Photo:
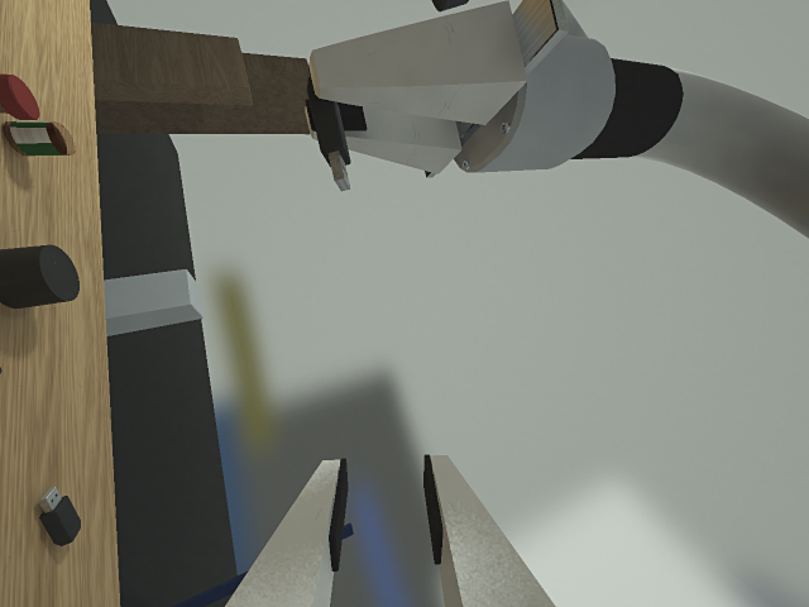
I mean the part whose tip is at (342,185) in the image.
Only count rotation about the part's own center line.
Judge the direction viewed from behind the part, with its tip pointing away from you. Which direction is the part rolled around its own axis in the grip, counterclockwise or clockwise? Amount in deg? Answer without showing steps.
24° clockwise

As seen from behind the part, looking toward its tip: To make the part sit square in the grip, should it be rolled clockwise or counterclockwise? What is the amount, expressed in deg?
24° counterclockwise
